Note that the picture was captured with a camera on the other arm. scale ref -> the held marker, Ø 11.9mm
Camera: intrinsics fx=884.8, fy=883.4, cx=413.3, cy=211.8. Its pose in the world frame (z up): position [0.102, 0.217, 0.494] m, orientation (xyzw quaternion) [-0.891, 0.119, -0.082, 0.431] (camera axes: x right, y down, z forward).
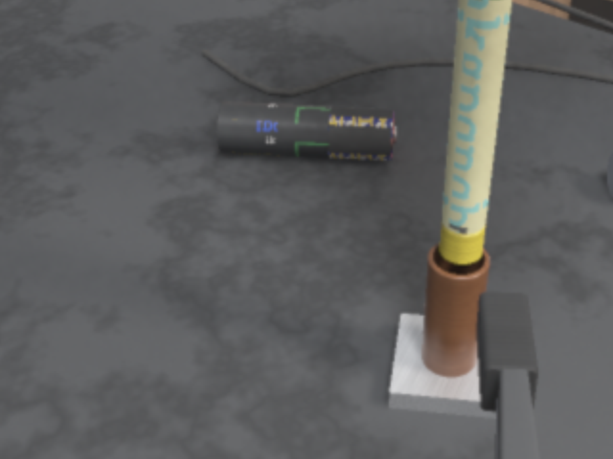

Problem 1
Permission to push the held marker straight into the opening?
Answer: Yes. It's lined up and straight, so slide it straight in.
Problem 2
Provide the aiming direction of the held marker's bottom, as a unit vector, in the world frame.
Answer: [0.00, 0.00, -1.00]
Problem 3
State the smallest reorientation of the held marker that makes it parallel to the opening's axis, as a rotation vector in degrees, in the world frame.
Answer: [0, 0, 0]
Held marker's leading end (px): (460, 252)
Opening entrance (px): (459, 257)
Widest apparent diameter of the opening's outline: 53 px
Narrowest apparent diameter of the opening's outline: 34 px
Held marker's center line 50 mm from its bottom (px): (475, 96)
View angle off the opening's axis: 49°
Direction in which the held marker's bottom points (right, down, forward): [-0.04, 0.79, 0.61]
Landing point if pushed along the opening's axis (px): (460, 257)
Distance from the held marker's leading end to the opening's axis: 0.4 mm
